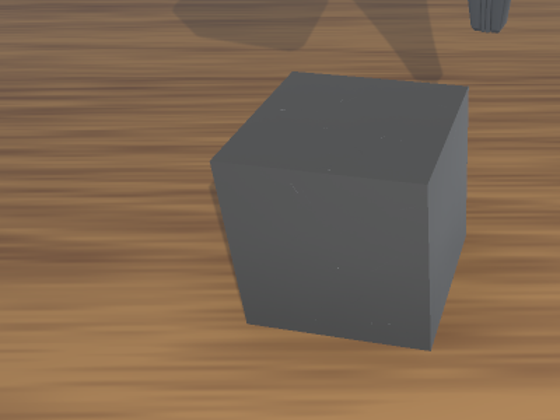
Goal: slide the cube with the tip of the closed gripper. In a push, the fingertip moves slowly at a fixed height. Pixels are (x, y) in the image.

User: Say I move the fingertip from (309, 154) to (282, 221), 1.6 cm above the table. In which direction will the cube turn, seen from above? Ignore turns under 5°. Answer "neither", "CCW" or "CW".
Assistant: CCW
